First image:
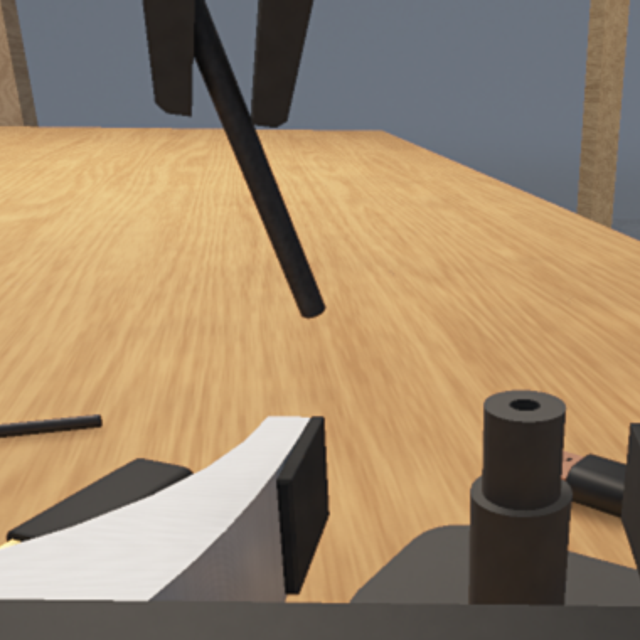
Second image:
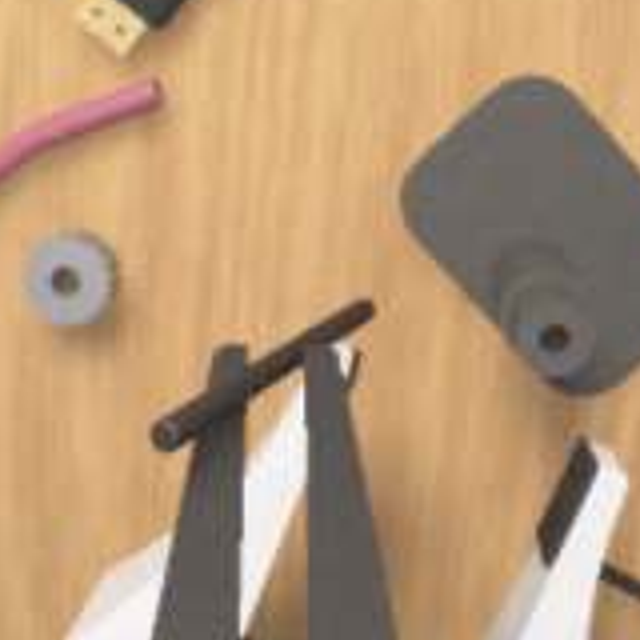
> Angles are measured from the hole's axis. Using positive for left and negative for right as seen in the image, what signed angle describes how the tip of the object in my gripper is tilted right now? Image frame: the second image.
-17.6°
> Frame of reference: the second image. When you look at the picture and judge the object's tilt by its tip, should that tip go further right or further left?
The tip should go further left.
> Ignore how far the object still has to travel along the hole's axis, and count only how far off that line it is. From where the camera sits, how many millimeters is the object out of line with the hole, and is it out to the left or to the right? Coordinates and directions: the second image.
32 mm, to the left
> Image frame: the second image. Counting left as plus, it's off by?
32 mm
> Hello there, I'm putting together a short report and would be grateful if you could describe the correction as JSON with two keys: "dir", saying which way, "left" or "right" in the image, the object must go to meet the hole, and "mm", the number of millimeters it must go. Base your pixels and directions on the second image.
{"dir": "right", "mm": 32}
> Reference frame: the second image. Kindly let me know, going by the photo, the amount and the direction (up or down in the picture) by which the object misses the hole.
Up, 8 mm
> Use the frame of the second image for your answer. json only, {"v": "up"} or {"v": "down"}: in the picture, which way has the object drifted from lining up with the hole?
{"v": "up"}
